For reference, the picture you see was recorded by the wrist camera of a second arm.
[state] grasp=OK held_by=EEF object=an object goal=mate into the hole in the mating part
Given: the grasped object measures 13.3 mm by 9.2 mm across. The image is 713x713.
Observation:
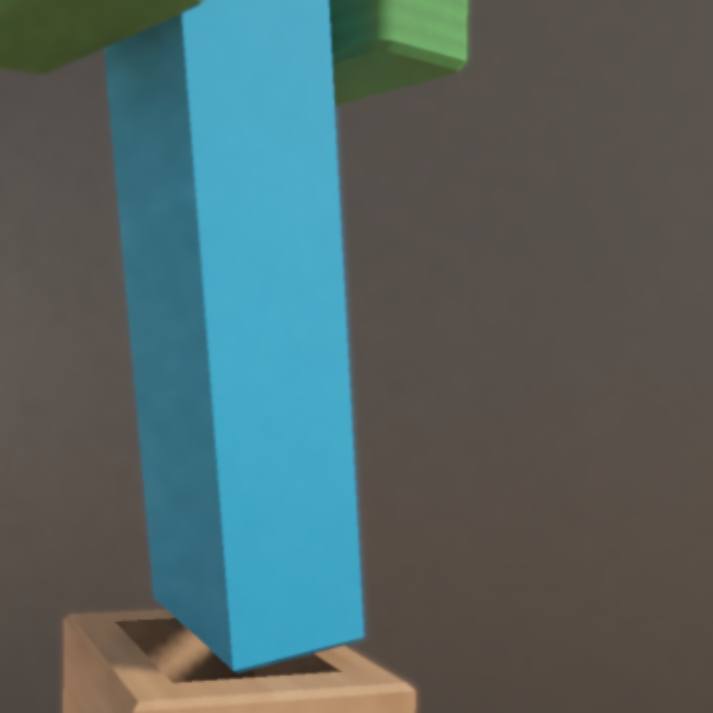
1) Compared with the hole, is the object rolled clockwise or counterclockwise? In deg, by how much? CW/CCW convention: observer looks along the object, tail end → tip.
5.5° counterclockwise
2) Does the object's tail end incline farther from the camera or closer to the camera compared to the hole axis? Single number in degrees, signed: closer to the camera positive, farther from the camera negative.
9.8
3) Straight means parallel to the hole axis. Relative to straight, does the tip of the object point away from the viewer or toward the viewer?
away
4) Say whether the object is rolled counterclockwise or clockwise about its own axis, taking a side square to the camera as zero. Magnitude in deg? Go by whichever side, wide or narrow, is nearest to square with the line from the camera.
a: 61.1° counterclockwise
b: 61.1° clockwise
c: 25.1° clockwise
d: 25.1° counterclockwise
d
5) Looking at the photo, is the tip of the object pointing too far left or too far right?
It's pointing too far right.
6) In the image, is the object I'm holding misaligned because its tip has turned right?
Yes
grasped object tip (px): (252, 623)
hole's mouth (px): (218, 644)
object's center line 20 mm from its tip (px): (230, 334)
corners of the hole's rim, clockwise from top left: (114, 621), (254, 614), (342, 671), (172, 683)
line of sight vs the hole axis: 74.9°
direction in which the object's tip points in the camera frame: [0.09, 0.98, 0.16]
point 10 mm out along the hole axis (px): (220, 498)
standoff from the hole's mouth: 1.5 mm
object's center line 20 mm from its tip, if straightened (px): (255, 331)
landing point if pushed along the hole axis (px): (251, 645)
